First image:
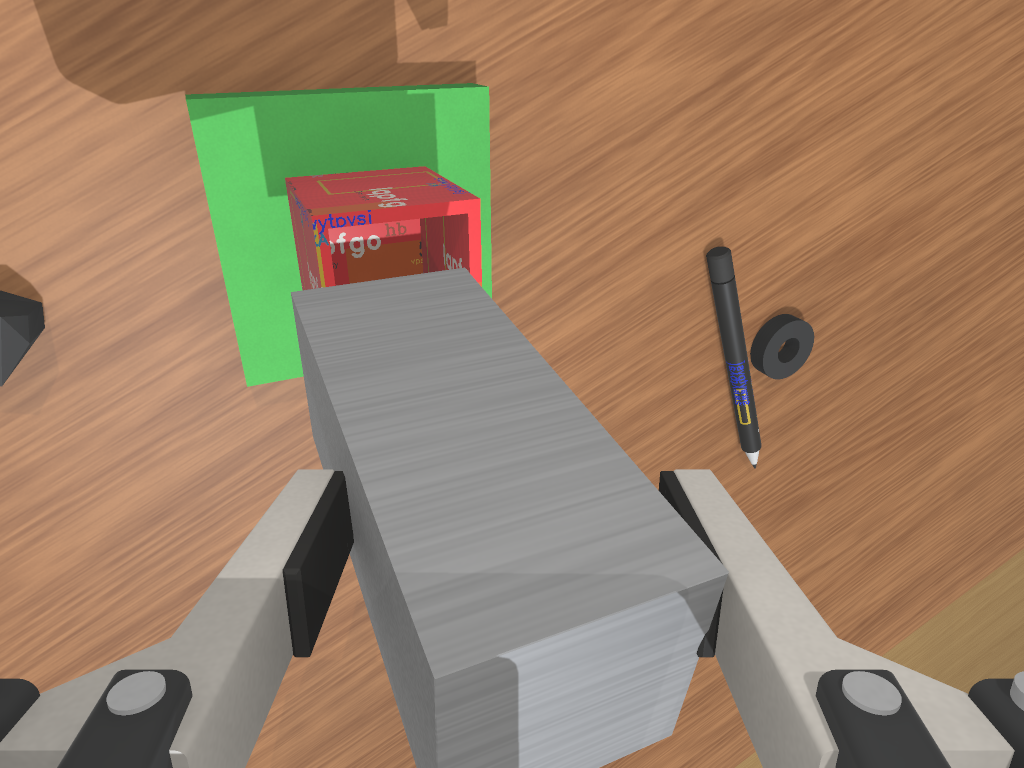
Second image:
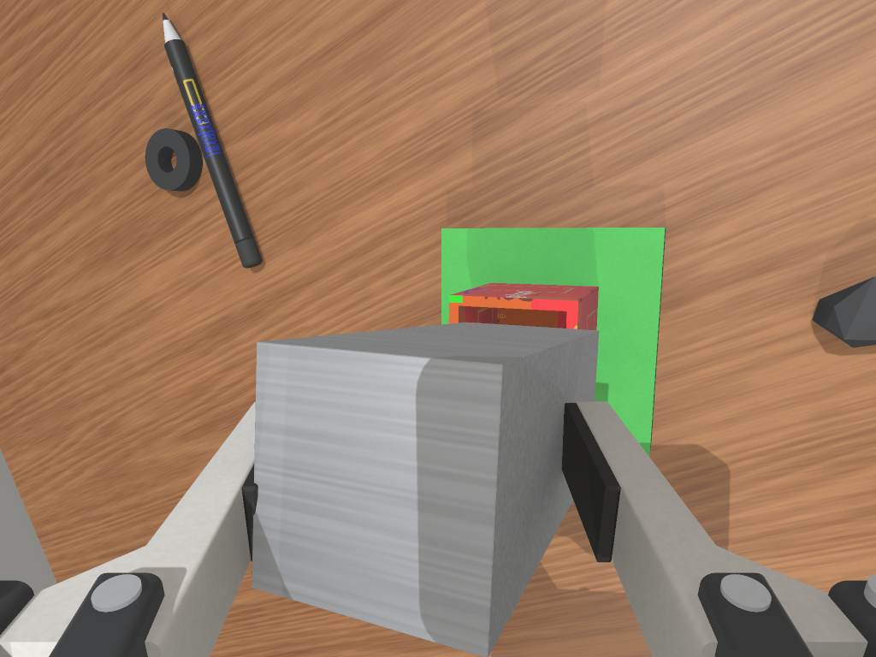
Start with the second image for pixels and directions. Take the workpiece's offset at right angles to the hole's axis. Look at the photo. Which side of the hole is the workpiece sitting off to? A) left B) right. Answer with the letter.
B
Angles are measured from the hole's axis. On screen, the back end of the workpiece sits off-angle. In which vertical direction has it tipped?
Up
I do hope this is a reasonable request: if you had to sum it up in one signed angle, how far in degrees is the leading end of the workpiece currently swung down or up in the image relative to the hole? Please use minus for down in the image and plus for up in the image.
-7°
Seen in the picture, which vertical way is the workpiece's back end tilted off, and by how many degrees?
Up, 7°
